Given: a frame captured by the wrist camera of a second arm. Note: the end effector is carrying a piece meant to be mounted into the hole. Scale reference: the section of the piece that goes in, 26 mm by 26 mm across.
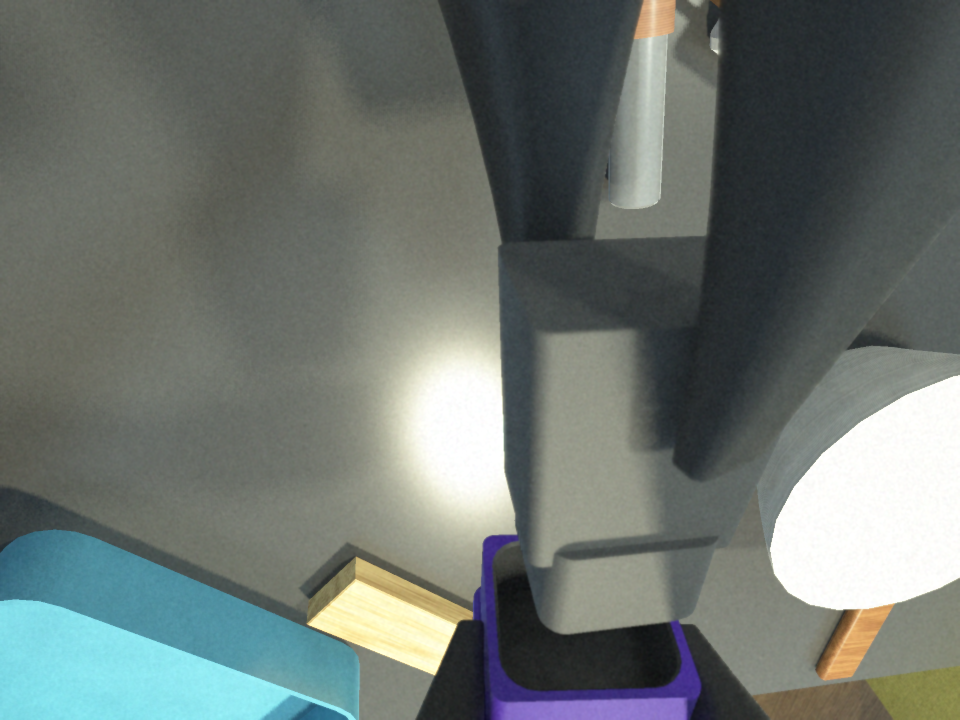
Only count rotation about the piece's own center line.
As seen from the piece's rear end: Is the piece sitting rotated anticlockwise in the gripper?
No

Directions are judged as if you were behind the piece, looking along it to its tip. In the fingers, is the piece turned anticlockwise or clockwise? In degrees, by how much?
Clockwise, 19.9°

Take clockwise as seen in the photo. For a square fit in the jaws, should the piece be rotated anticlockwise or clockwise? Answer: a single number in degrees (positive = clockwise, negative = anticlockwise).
-19.9

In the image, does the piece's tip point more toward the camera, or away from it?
Away

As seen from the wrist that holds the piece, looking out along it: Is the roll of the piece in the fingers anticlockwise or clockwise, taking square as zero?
Clockwise
